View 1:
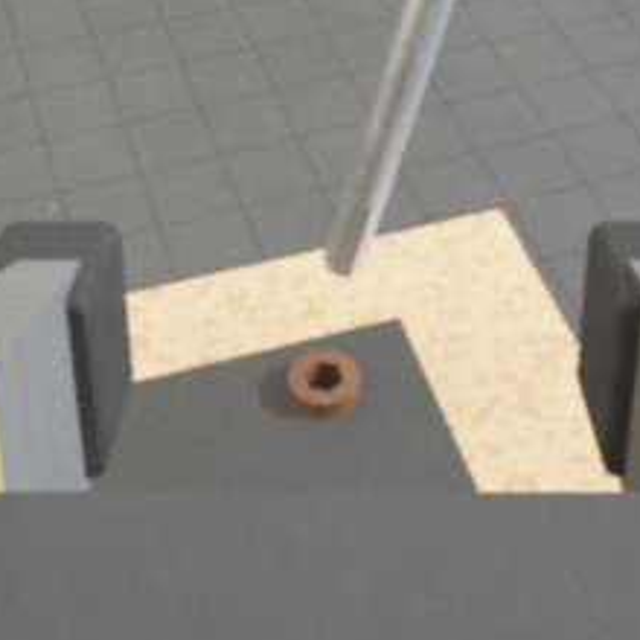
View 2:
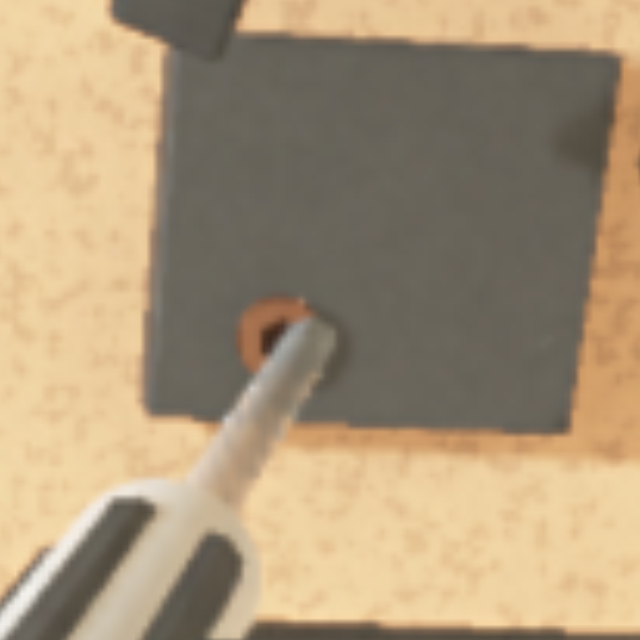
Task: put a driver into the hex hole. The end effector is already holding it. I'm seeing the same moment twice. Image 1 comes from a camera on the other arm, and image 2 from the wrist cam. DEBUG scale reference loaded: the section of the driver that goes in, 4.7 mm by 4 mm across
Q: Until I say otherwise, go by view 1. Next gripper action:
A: Tilt the driver's back end 16 degrees left and 6 degrees to the near side, pivoting on its tip. Twist it 3 degrees clockwise, as seen from its back end. Move the driver 3 mm left and 4 mm to the far side. Then guide it straight in.
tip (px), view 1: [341, 266]
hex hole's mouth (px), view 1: [323, 376]
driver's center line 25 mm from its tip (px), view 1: [403, 78]
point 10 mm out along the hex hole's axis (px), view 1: [321, 324]
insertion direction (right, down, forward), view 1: [0.01, 0.67, 0.74]
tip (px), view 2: [311, 338]
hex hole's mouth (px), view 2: [282, 342]
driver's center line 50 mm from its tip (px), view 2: [237, 456]
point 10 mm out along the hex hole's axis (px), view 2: [298, 358]
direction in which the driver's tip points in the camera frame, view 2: [0.24, -0.37, 0.90]
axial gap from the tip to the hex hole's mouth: 24 mm
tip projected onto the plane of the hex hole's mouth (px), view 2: [271, 300]
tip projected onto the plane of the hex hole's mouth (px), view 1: [345, 399]
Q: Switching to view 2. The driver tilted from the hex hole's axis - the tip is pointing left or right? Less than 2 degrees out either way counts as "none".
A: right
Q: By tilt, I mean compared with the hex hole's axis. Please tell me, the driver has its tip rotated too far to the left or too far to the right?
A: Too far to the right.
